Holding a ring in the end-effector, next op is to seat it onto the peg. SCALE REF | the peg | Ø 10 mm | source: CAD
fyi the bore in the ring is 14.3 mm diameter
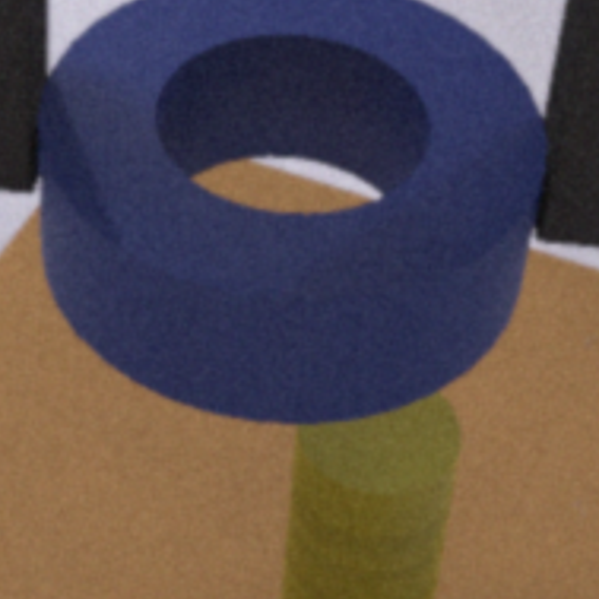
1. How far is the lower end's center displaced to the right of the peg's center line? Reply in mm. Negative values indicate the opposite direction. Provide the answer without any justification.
-7
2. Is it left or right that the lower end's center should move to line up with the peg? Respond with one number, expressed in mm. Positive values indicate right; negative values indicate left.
7
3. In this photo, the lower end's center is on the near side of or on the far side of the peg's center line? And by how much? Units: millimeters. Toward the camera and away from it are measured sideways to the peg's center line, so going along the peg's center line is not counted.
Near side, 2 mm
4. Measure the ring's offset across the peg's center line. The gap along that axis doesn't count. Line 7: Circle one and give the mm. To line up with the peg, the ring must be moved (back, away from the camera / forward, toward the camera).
Back, away from the camera, 2 mm
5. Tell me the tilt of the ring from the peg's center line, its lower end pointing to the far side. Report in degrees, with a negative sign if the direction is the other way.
1
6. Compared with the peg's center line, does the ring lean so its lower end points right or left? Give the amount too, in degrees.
0°
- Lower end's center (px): (281, 244)
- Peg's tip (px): (379, 429)
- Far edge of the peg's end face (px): (383, 369)
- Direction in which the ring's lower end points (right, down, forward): [-0.05, 0.77, 0.63]
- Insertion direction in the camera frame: [-0.04, 0.78, 0.62]
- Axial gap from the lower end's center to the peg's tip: 16 mm
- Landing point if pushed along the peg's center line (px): (266, 444)
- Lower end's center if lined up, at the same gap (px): (404, 229)
